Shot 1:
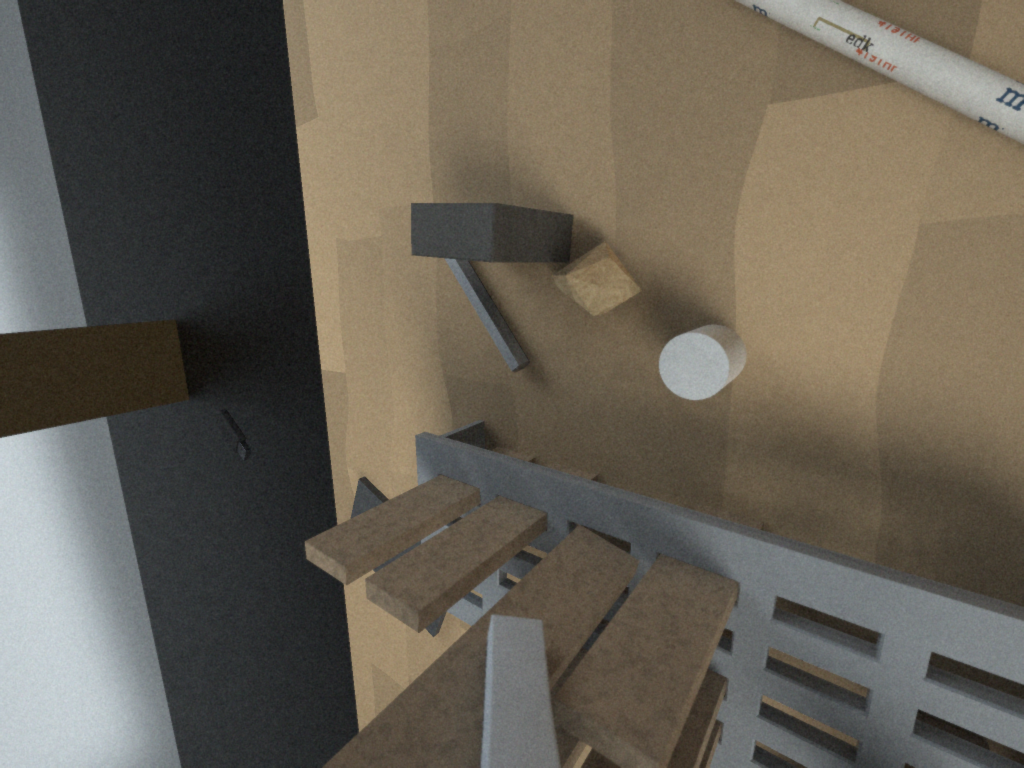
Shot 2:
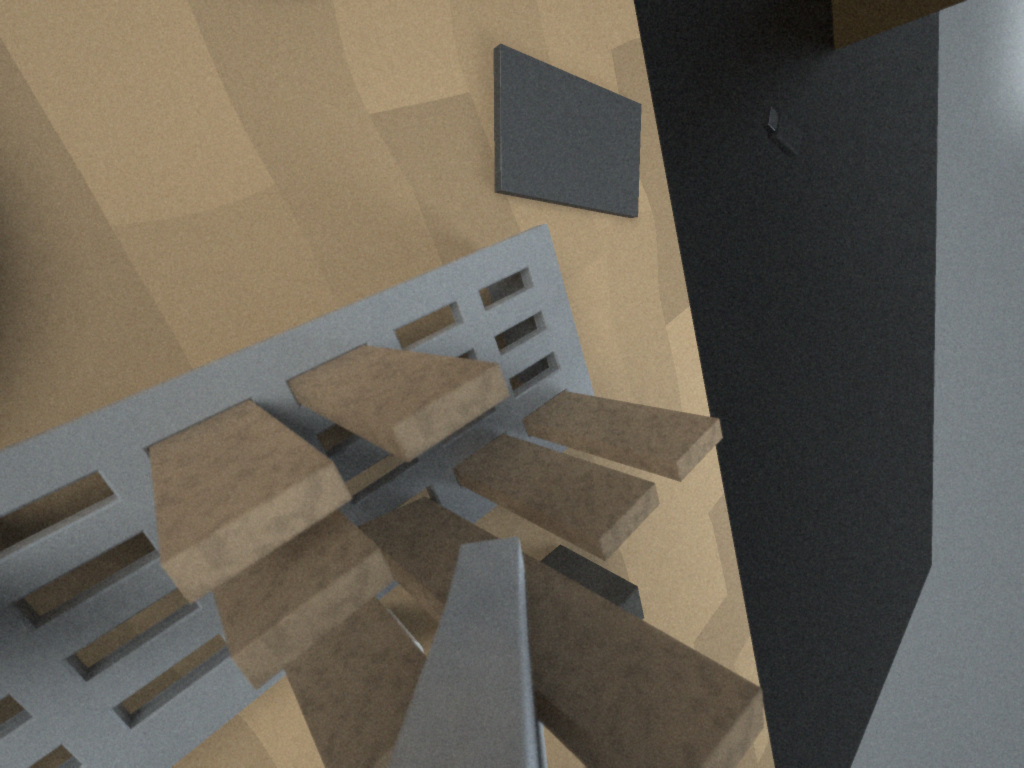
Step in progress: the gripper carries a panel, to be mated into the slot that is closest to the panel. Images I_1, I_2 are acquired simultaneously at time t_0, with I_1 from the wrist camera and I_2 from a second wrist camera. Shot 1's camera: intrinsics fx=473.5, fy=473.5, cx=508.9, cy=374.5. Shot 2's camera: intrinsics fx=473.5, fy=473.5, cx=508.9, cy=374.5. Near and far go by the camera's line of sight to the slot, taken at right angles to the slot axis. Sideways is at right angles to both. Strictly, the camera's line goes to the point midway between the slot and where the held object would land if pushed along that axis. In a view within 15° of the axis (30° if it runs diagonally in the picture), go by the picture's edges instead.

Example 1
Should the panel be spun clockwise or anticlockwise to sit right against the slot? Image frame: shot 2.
anticlockwise
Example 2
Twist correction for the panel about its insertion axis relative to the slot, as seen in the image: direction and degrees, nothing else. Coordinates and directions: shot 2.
counterclockwise 13°
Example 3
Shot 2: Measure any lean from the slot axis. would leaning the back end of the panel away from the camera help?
yes
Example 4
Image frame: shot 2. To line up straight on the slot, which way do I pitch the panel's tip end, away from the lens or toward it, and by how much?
Toward the lens, 2°
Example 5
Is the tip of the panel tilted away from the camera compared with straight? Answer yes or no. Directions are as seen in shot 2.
yes
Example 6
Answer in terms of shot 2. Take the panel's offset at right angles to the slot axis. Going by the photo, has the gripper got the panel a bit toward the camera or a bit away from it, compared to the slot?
A bit toward the camera, 2 mm.
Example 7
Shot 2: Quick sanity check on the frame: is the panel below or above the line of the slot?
Below
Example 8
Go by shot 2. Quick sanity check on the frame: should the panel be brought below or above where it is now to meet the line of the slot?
Above
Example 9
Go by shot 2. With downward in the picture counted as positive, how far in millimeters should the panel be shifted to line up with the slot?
-3 mm
